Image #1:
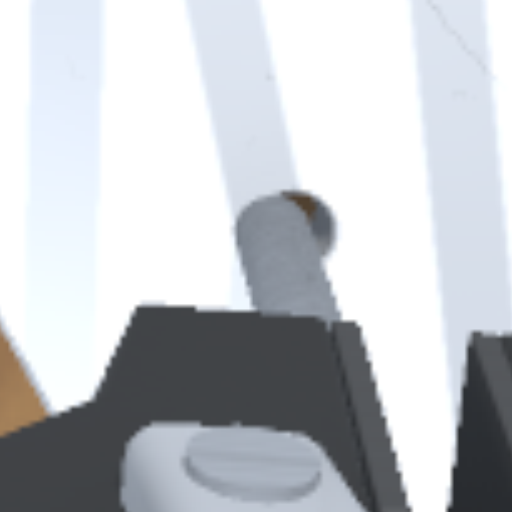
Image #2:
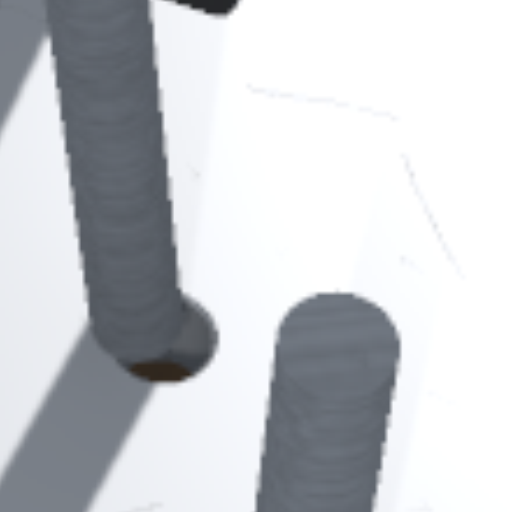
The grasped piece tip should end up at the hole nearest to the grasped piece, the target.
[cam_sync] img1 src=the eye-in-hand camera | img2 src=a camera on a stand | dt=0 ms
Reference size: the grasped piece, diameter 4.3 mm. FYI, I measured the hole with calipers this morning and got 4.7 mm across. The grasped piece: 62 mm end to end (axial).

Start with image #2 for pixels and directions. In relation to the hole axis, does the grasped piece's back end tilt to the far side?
no
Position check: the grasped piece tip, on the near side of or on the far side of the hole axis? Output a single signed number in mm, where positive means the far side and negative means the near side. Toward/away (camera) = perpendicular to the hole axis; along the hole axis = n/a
+0.5
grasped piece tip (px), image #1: (272, 232)
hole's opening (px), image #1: (294, 233)
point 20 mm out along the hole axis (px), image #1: (367, 330)
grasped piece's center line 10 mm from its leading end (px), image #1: (289, 289)
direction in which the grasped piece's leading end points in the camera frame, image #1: [0.05, -0.17, 0.98]
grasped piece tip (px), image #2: (136, 321)
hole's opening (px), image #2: (163, 337)
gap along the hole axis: 0.4 mm
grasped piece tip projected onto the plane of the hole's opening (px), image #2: (136, 325)
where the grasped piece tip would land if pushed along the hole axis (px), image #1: (270, 230)
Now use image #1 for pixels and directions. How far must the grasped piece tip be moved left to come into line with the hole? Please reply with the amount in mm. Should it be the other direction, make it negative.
-1.4
